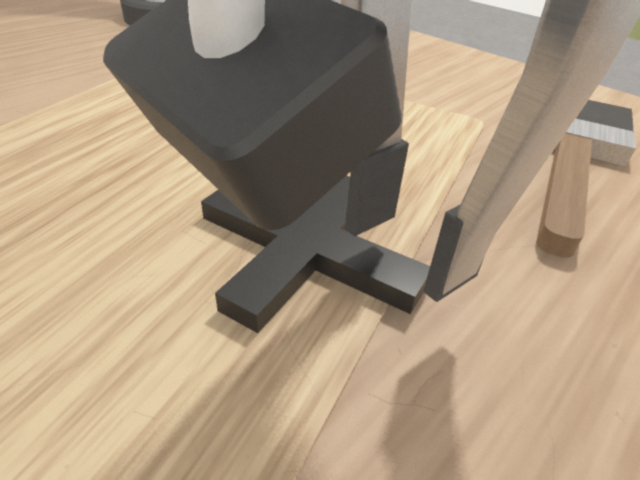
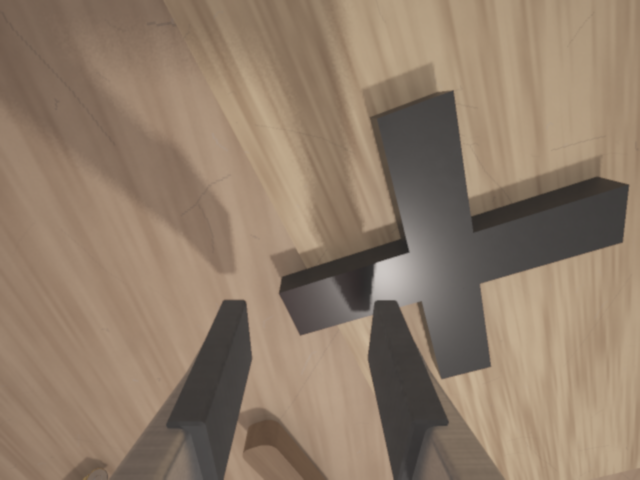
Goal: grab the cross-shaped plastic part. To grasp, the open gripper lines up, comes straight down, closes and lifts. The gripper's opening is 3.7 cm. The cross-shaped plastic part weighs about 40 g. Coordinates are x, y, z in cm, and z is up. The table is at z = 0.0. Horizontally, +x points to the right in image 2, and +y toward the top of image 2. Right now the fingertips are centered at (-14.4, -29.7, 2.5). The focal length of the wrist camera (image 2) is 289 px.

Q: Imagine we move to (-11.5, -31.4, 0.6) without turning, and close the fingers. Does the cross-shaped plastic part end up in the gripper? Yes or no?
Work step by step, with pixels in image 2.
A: Open fingertips: (338, 329) and (431, 329)
Their height above the table: 0.6 cm
Way in: a finger hits the cross-shaped plastic part at (339, 314).
Answer: No

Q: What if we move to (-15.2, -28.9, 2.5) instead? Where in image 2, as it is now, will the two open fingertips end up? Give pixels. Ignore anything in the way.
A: (221, 310) and (346, 310)

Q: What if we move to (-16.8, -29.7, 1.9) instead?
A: (178, 318) and (293, 318)

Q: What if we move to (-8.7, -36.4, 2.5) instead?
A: (406, 456) and (495, 455)
